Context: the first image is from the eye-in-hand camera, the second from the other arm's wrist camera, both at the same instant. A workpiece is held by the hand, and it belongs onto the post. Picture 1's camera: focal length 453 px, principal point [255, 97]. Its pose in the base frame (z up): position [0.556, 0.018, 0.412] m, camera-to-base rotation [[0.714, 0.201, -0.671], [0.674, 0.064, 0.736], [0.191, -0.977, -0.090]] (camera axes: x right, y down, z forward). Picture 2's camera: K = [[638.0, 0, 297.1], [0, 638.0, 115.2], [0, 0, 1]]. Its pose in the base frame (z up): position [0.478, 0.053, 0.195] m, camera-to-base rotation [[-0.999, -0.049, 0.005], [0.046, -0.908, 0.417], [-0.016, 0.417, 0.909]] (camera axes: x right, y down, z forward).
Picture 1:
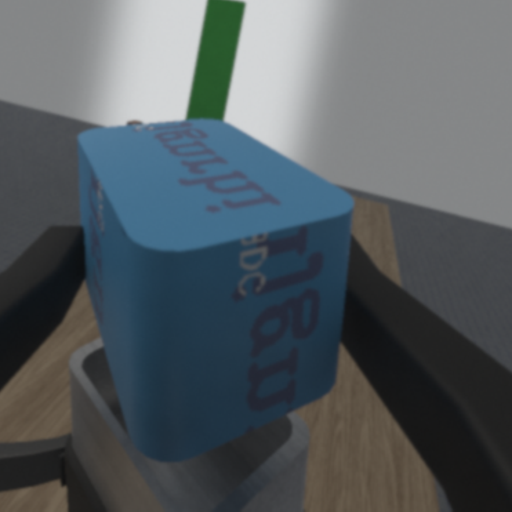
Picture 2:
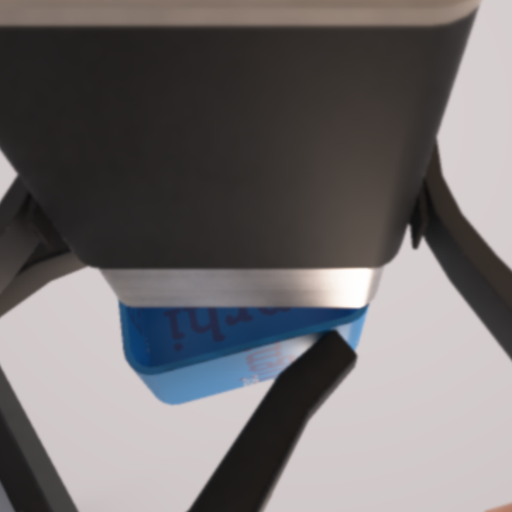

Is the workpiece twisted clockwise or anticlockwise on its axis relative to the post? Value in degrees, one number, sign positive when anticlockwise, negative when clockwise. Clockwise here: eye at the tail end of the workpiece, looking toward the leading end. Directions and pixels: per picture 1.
-15
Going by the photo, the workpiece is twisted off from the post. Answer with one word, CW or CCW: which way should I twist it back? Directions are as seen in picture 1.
CCW
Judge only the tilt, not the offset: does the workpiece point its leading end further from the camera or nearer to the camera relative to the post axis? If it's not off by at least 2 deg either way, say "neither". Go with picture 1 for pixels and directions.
neither
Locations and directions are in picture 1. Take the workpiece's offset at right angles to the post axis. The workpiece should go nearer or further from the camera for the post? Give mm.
Further, 2.9 mm.
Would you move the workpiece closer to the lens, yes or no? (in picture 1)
No
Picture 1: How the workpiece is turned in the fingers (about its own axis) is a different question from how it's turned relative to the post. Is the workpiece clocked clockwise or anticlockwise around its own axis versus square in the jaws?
anticlockwise
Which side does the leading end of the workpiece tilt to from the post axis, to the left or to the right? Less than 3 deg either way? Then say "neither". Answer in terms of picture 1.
neither
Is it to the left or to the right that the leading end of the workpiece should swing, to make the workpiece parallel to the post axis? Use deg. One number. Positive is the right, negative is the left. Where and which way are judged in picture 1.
0
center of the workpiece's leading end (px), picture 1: [191, 310]
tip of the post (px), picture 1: [180, 391]
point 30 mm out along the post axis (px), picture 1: [181, 274]
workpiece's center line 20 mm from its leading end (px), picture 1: [193, 224]
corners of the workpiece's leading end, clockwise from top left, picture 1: [78, 258], [215, 229], [354, 384], [142, 483]
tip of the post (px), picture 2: [248, 234]
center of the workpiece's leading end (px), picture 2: [239, 273]
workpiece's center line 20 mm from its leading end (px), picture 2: [245, 301]
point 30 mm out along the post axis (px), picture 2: [256, 284]
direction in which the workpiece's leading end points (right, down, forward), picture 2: [0.00, -0.58, -0.82]
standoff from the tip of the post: 23.3 mm
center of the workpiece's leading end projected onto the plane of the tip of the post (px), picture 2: [232, 234]
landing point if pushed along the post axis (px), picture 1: [190, 402]
